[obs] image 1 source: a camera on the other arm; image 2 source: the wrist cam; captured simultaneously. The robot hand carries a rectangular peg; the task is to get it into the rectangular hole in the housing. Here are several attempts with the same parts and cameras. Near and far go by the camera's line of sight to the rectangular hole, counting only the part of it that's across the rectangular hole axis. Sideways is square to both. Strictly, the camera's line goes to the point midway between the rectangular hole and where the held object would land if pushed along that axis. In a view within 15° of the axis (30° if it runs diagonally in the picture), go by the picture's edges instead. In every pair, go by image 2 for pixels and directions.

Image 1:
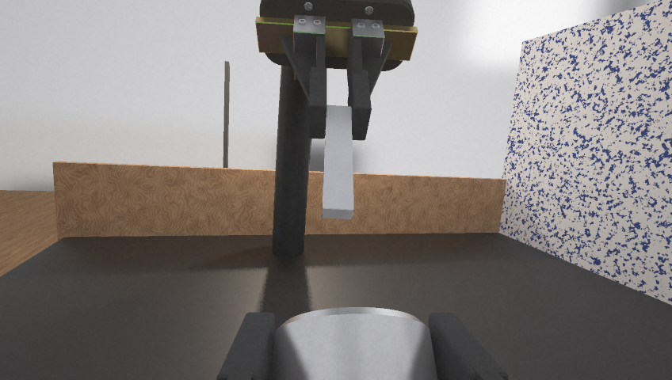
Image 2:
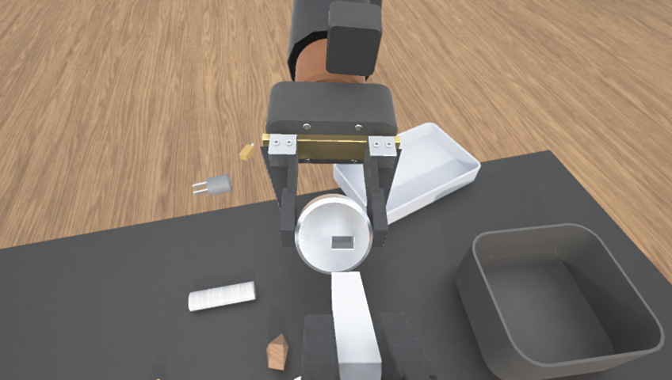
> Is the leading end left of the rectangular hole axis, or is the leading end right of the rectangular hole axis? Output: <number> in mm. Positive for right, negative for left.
-3
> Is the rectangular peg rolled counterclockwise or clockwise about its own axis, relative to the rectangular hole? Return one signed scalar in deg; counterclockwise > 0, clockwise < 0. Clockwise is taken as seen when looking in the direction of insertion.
1.0
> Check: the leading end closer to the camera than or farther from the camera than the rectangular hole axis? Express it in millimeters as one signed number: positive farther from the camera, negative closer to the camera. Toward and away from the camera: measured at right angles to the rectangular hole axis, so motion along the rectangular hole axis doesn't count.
4
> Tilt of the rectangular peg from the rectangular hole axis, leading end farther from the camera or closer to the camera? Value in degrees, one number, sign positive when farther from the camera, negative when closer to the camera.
-2.0
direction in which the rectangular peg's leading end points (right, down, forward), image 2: [-0.03, -0.14, 0.99]

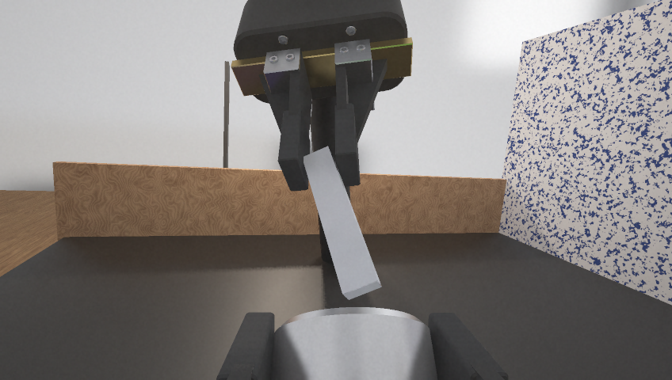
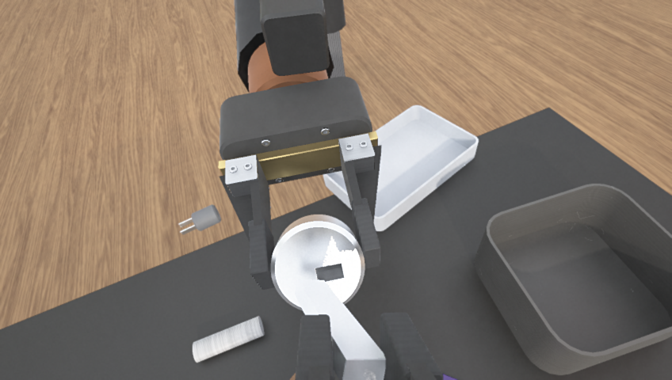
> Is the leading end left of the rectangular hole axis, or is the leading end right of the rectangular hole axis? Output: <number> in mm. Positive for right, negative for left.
-9
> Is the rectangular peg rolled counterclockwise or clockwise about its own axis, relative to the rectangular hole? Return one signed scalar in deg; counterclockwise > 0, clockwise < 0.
-20.7
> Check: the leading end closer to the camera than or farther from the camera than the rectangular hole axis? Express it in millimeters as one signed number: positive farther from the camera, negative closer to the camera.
2
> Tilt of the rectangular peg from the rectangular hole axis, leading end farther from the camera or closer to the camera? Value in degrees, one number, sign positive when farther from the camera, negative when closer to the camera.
-0.5
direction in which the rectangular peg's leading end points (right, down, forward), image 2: [-0.31, -0.09, 0.95]

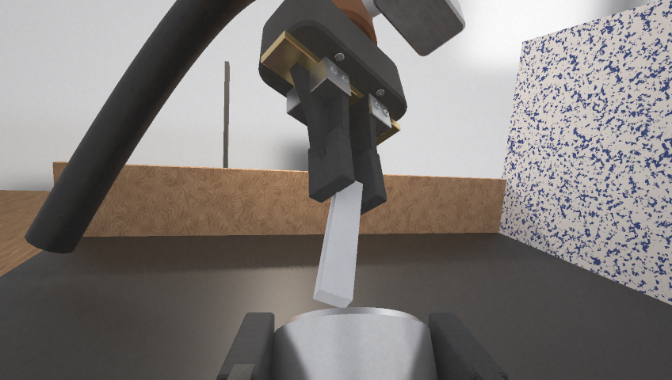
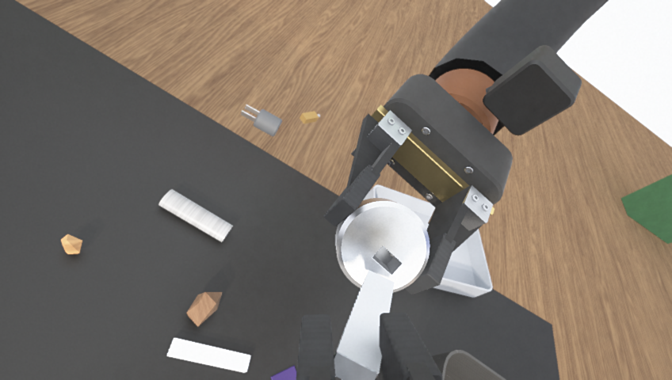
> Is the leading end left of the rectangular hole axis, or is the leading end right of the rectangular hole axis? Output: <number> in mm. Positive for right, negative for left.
-8
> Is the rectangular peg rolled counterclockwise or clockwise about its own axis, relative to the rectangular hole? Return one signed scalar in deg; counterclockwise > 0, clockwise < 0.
19.3
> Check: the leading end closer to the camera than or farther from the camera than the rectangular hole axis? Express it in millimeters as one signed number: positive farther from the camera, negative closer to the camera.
3
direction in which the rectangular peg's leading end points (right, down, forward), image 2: [0.23, -0.12, 0.97]

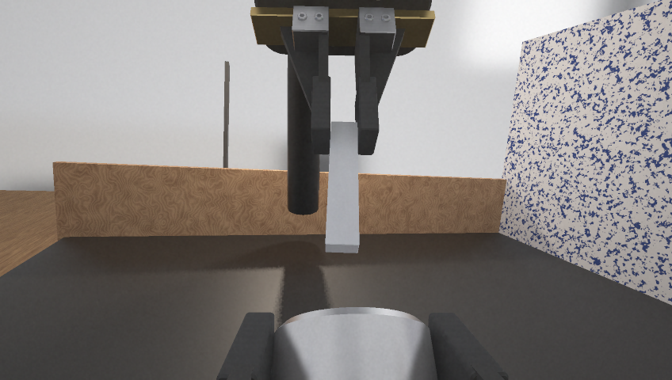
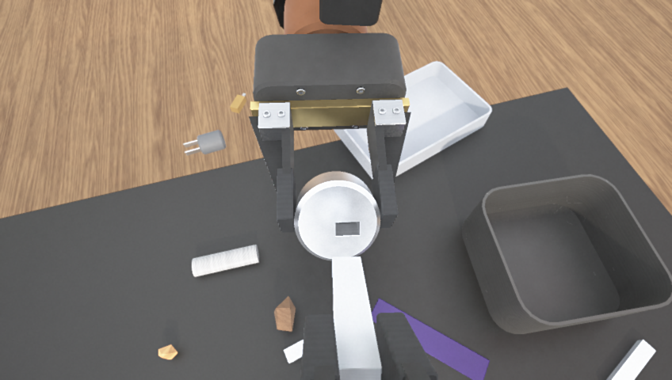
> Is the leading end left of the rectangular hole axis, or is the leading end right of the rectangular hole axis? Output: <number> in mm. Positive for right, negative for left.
-4
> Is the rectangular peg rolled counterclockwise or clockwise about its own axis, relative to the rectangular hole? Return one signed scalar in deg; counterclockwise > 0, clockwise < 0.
-1.9
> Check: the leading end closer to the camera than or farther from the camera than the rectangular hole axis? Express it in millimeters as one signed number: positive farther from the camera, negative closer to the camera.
3
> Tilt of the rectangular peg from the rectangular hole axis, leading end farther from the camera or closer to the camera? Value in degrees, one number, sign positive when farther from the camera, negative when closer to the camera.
0.6
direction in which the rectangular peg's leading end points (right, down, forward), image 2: [-0.02, -0.28, 0.96]

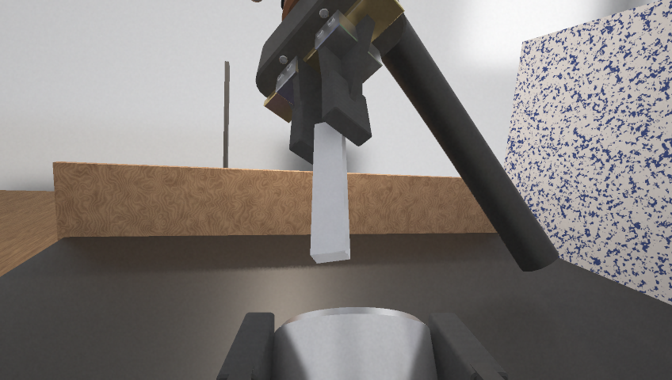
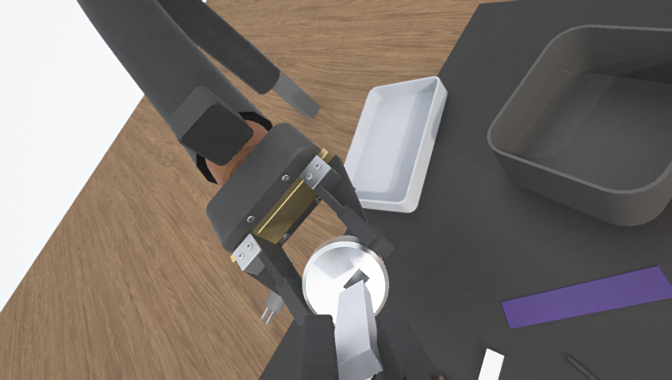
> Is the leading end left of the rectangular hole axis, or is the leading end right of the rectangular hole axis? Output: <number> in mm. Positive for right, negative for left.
-1
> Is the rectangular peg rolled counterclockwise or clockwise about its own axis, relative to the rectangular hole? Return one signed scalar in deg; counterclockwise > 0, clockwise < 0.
-18.8
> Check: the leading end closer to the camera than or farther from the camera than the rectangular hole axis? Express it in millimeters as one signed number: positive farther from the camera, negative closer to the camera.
-2
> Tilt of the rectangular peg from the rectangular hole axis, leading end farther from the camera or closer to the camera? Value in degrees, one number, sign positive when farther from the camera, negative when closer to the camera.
0.0
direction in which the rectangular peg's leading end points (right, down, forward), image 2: [0.05, -0.03, 1.00]

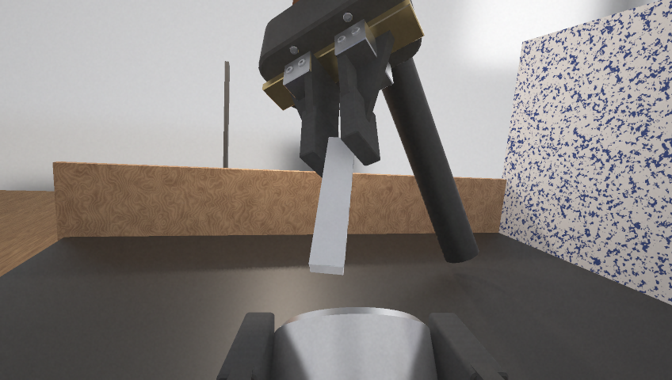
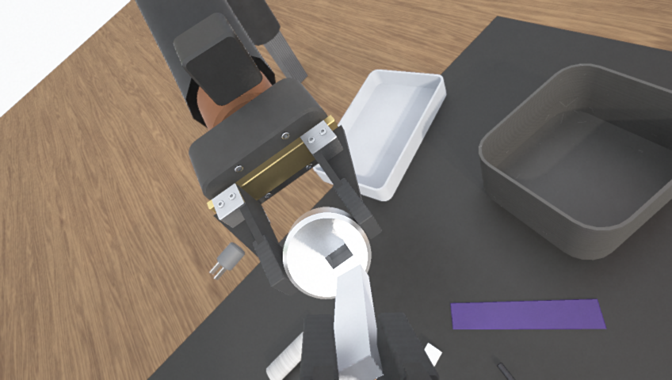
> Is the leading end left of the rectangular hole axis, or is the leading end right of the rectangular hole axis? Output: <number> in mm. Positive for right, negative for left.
4
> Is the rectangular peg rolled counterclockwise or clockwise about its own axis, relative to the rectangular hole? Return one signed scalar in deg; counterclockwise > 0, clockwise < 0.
-3.7
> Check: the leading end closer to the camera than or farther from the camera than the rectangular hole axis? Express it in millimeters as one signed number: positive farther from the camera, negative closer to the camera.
4
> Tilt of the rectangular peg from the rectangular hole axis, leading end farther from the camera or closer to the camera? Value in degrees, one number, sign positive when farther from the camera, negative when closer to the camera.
-3.2
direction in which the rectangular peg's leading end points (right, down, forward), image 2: [0.03, -0.17, 0.98]
